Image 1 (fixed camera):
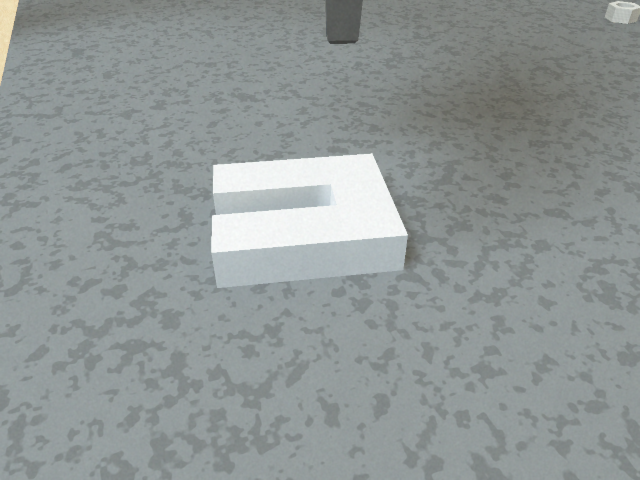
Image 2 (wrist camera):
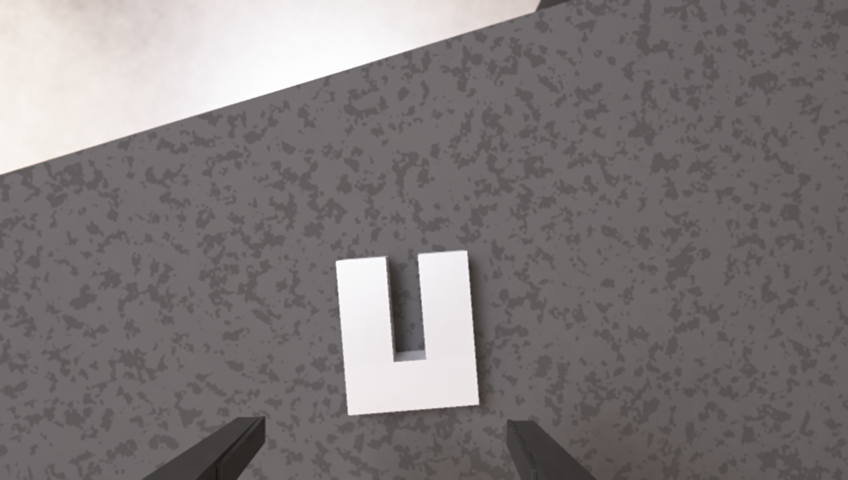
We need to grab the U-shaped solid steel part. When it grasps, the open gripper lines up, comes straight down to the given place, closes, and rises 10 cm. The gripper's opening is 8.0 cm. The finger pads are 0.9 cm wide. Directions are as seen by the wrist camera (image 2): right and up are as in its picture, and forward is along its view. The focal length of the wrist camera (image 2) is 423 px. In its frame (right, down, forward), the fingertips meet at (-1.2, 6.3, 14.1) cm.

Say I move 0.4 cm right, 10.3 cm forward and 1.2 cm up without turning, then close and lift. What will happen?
It's held firmly, and lifts cleanly.

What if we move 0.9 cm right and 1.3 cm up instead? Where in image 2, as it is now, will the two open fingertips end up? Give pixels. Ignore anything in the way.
(293, 390) and (534, 394)
